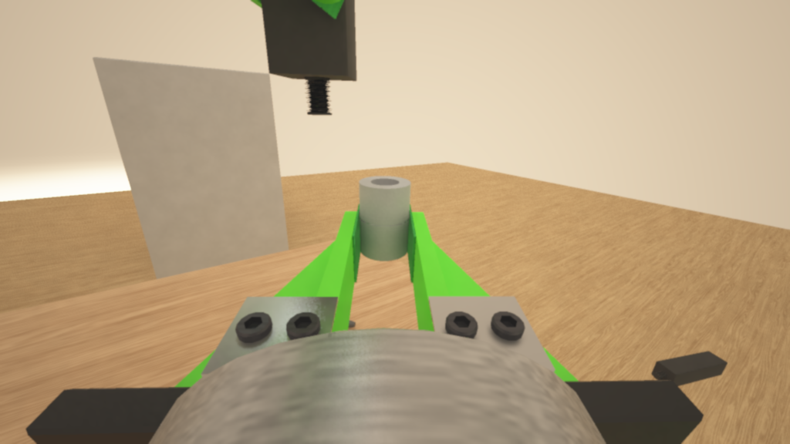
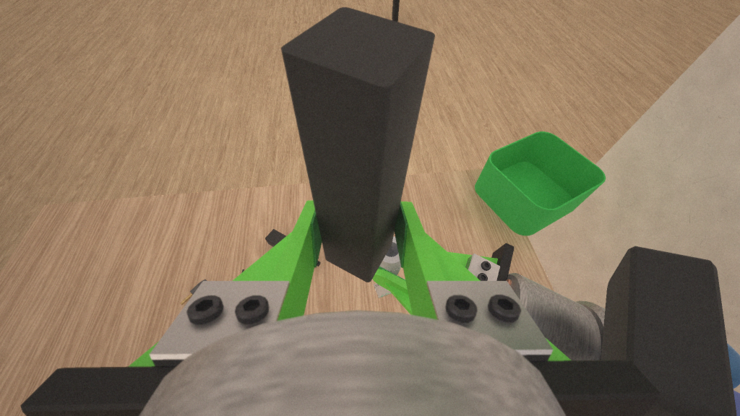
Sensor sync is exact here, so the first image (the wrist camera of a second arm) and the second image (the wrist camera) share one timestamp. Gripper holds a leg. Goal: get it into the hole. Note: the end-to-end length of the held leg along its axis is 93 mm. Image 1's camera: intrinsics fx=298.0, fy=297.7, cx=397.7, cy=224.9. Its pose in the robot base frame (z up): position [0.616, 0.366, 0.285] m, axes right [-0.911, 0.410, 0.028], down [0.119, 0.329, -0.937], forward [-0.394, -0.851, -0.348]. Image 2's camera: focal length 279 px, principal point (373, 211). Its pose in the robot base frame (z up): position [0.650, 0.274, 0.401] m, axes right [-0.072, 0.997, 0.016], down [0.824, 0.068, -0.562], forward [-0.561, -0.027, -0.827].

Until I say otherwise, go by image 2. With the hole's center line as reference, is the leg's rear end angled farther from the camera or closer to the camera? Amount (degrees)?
0.0°
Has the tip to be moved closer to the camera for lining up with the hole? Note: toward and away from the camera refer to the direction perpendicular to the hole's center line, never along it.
No
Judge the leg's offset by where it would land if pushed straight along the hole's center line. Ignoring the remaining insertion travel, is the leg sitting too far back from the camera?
No.
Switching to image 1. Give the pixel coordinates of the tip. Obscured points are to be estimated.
(319, 114)
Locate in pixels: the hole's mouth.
(385, 181)
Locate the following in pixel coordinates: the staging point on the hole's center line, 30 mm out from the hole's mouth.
(386, 75)
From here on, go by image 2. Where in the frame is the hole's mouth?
(390, 249)
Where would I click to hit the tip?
(359, 260)
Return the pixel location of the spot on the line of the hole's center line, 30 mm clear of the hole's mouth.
(397, 219)
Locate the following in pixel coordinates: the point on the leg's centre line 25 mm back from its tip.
(359, 233)
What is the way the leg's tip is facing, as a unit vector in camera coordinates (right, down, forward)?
[-0.05, 0.55, 0.83]
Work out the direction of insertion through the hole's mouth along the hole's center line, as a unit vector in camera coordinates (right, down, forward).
[-0.05, 0.55, 0.83]
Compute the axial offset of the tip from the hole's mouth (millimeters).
18.8
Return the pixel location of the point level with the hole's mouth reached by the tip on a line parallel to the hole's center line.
(359, 275)
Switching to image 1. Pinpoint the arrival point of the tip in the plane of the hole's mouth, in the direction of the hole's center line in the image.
(323, 174)
